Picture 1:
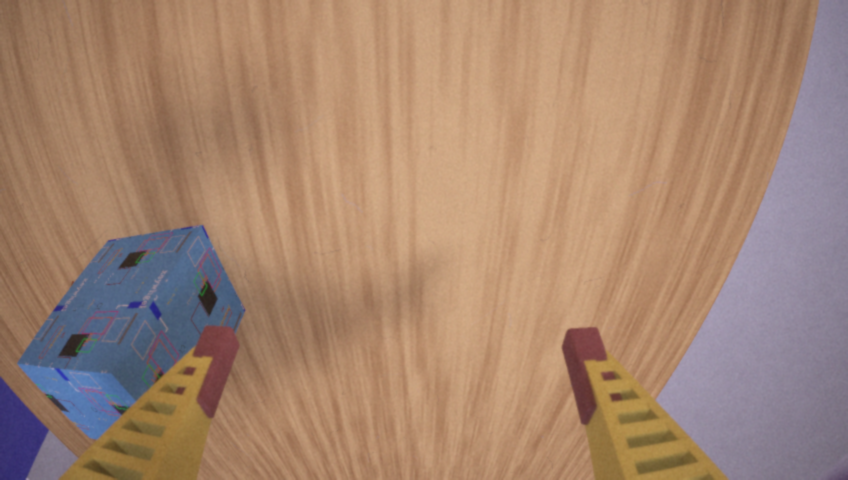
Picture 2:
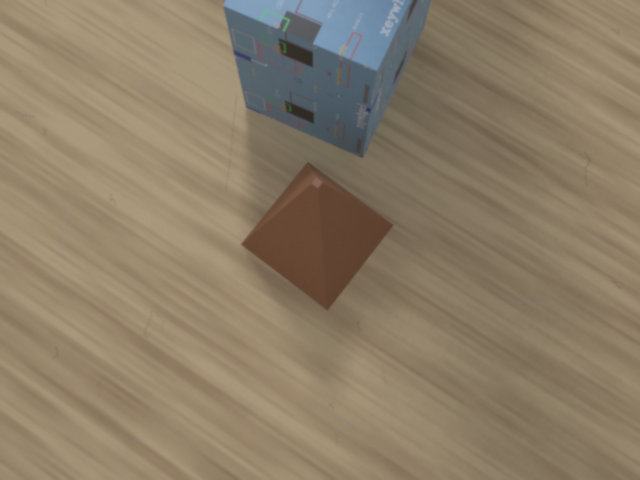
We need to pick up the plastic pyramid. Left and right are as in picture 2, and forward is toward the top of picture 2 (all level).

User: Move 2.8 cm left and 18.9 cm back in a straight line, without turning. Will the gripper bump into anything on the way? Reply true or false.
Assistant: true
